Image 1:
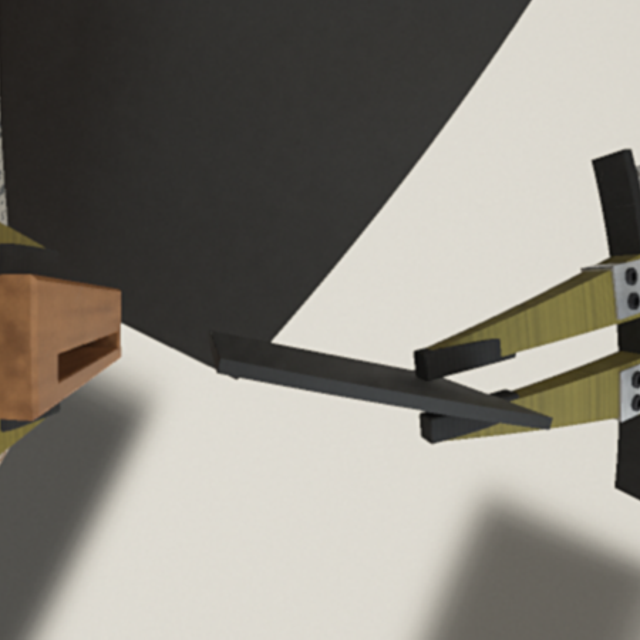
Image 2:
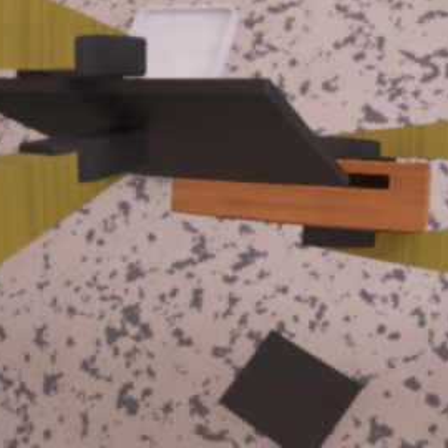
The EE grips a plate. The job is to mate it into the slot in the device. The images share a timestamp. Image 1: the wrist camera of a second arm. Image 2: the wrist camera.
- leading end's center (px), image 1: [212, 346]
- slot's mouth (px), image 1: [96, 350]
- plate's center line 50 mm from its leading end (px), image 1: [389, 380]
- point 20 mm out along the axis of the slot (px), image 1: [176, 350]
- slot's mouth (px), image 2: [284, 176]
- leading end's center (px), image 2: [234, 177]
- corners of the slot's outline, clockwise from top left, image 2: [189, 162], [389, 174], [388, 190], [188, 176]
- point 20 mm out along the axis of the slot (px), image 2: [267, 177]
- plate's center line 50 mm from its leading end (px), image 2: [160, 133]
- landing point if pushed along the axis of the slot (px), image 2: [263, 176]
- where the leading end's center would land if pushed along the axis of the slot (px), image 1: [102, 345]
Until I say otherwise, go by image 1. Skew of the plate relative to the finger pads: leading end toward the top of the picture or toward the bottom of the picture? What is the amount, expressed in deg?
up, 21.5°
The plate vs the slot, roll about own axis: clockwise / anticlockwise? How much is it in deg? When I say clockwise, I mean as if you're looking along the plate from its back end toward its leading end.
anticlockwise, 1.3°
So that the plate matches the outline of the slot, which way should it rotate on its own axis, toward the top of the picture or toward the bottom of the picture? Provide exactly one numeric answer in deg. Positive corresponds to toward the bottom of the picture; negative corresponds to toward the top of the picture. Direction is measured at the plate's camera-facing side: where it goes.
-1.3
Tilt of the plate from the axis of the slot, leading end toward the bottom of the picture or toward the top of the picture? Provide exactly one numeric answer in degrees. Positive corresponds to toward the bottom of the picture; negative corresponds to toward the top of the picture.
-11.2
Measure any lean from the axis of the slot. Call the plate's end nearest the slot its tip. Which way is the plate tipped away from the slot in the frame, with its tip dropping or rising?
rising
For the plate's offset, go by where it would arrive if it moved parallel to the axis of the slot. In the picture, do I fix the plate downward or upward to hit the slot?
Fix it downward in the picture.
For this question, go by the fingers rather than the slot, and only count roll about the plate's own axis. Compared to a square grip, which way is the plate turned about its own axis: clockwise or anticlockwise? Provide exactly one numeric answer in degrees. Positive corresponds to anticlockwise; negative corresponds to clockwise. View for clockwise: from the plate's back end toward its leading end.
0.0
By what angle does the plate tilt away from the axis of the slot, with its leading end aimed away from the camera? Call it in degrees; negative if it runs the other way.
-1.4
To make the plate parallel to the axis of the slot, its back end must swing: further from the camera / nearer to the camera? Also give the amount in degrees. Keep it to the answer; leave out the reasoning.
nearer, 1.4°
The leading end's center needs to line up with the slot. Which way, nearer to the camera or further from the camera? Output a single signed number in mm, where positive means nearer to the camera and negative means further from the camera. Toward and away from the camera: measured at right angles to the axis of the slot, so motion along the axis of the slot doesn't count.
7
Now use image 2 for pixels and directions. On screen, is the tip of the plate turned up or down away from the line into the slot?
down
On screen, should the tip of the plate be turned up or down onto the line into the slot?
up
